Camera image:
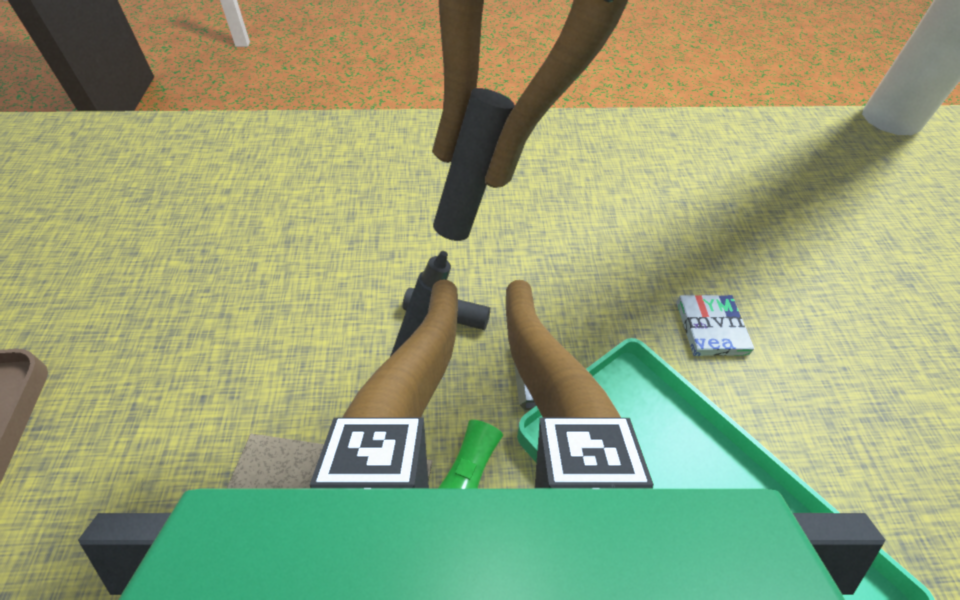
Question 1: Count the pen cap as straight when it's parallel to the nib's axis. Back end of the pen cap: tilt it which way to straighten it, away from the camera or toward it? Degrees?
Toward the camera, 3.3°
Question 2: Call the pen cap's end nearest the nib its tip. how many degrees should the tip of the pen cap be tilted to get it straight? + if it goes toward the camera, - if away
-3.3°
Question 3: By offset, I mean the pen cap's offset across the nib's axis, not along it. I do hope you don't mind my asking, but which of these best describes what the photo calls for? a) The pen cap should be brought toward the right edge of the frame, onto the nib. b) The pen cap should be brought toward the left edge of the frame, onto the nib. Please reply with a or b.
a
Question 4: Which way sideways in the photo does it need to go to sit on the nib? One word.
right
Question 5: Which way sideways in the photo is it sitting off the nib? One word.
left
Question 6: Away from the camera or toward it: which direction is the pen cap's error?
Toward the camera.
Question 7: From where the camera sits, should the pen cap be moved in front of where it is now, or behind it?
behind
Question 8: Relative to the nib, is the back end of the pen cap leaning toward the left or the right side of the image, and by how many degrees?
Toward the left side, 2.6 degrees
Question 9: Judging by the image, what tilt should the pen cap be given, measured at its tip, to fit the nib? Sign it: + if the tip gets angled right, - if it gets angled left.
-2.6°
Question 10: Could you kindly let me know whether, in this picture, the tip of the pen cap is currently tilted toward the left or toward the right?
The tip is tilted toward the right.
